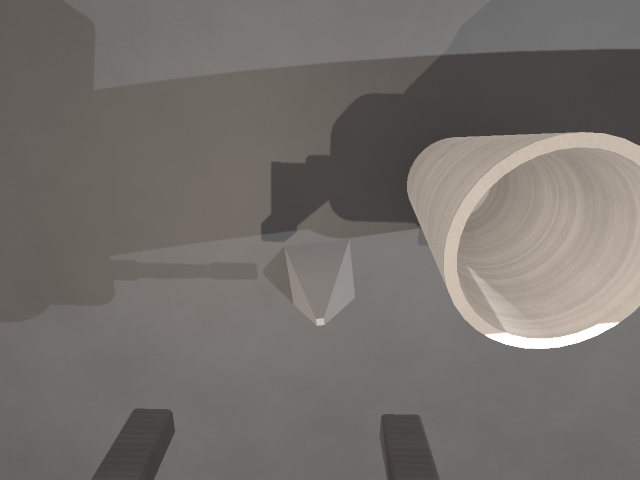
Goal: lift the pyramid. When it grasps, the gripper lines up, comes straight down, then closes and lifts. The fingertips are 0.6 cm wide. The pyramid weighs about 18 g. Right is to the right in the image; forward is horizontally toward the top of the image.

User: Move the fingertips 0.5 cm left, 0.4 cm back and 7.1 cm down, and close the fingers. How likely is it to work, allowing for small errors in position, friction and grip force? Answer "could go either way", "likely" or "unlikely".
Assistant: likely

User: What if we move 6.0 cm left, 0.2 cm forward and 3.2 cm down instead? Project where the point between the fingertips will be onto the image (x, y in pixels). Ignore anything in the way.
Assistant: [116, 348]
